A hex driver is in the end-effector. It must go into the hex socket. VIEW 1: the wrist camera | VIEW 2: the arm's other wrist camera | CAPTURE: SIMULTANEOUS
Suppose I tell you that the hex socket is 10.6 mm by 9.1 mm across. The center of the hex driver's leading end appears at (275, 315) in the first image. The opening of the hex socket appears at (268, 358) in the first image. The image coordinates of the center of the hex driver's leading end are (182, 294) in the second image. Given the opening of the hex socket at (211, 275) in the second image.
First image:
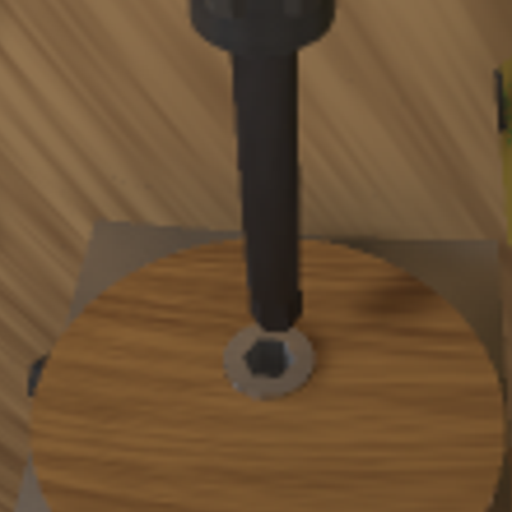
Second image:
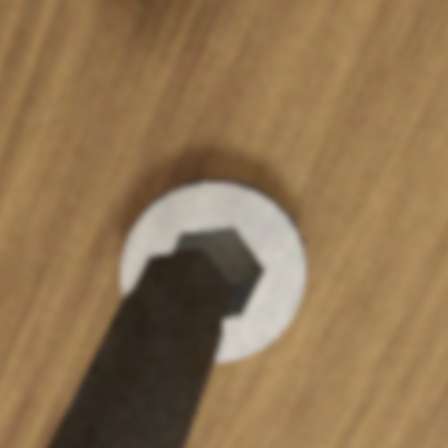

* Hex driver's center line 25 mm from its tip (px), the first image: (272, 237)
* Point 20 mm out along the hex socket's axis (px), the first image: (263, 303)
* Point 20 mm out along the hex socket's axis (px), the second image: (185, 345)
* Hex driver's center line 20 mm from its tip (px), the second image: (151, 368)
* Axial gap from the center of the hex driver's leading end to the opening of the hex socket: 13.3 mm
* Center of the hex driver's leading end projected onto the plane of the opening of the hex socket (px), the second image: (200, 250)
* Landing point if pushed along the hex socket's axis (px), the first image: (278, 350)
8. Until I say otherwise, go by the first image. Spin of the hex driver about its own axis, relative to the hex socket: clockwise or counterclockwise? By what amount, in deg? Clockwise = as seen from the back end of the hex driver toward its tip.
3° counterclockwise
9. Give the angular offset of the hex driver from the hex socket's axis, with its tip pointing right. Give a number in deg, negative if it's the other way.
-1
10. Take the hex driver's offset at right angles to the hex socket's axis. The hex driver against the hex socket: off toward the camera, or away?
away
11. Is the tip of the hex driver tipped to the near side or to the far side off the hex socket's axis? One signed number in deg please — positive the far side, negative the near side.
0
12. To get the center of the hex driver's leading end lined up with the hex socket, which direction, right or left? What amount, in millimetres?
2.1 mm left
